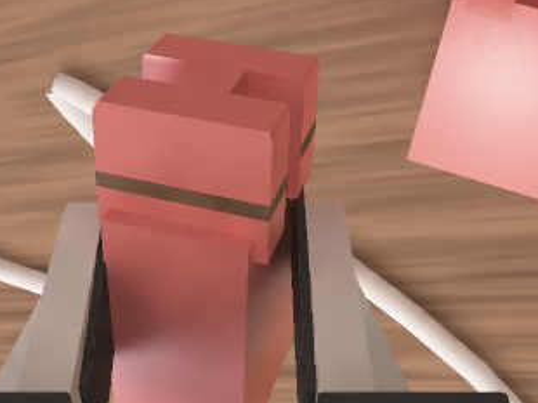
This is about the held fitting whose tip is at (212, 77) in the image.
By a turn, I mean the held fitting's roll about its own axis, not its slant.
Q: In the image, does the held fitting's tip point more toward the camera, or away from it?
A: toward

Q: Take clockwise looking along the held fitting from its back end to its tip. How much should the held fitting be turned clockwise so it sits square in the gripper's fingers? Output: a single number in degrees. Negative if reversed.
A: 18

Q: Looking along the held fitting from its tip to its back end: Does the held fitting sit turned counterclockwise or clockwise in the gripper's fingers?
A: clockwise

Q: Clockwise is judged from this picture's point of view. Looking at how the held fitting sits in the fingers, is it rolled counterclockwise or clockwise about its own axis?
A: clockwise
